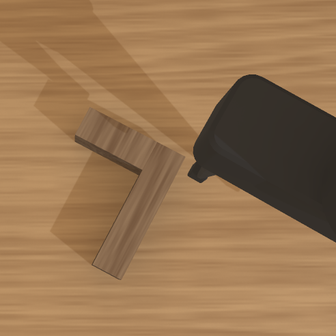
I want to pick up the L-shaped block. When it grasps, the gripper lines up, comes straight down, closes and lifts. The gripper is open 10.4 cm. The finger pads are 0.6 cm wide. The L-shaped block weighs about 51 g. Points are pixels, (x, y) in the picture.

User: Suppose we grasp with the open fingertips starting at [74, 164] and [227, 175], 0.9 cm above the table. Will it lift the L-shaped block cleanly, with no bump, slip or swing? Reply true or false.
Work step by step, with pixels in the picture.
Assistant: Way in: clear.
The fingers overlap it by 2.0 cm from their tips.
Width at the pads: 3.7 cm
Once gripped, the pads press on it about 25° from head-on.
Weight: about 51 g
Center of mass: [129, 186], 1.7 cm horizontally from the middle of where it's gripped
The pads can hold that.
Answer: true
